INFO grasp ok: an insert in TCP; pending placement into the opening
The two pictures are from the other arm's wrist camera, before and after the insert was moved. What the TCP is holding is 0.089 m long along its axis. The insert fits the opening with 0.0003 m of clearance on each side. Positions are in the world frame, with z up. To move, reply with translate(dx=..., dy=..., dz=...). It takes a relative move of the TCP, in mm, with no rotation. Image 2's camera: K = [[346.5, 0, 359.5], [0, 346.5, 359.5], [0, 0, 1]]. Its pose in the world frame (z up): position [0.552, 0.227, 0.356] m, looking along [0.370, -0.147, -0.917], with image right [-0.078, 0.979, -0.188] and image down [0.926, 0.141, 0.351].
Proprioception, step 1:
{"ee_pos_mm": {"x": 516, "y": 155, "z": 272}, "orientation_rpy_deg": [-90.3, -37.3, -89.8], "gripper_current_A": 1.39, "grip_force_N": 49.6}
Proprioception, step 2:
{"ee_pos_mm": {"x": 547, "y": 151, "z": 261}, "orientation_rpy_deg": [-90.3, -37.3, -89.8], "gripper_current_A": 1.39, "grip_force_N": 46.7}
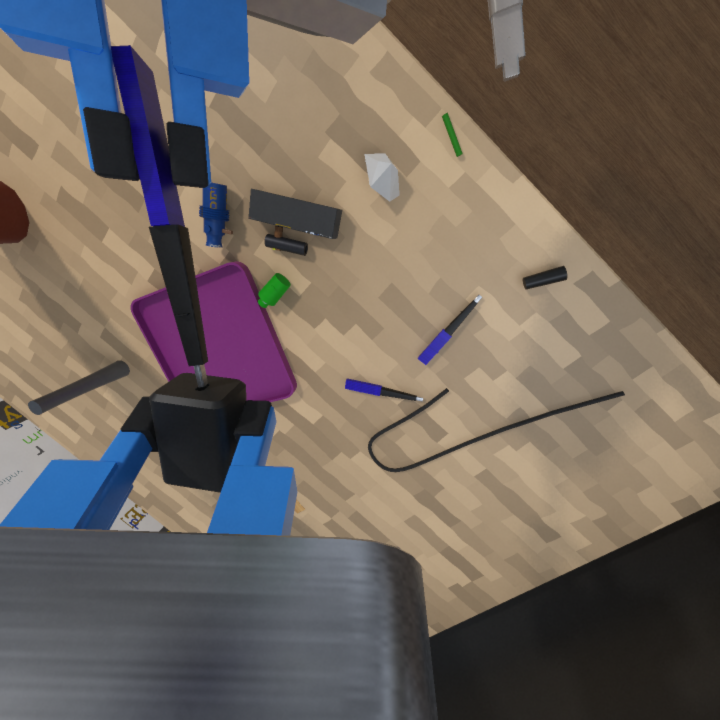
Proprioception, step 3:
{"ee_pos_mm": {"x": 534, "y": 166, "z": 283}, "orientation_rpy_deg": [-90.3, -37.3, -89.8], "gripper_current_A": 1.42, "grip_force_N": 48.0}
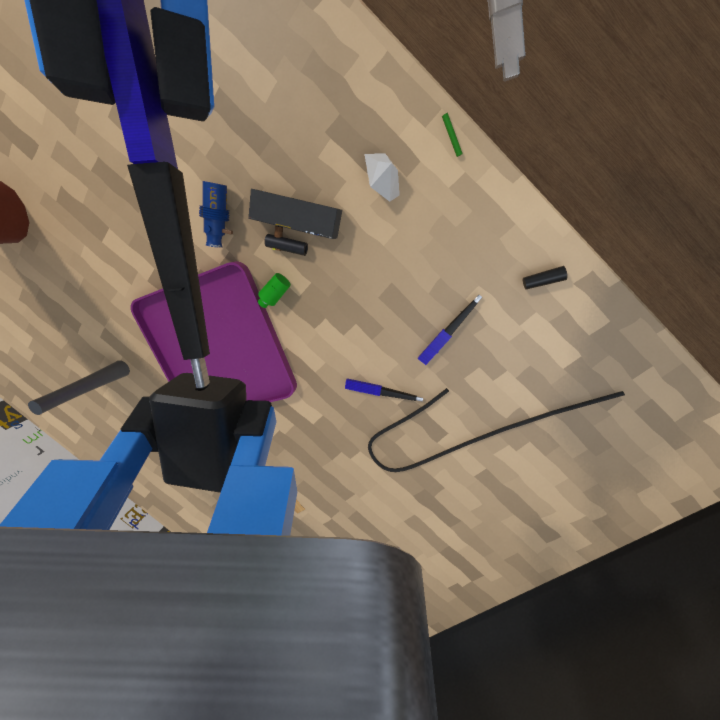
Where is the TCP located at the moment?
{"x": 534, "y": 166, "z": 283}
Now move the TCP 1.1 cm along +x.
translate(dx=11, dy=0, dz=0)
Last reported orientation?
[-90.3, -37.3, -89.8]
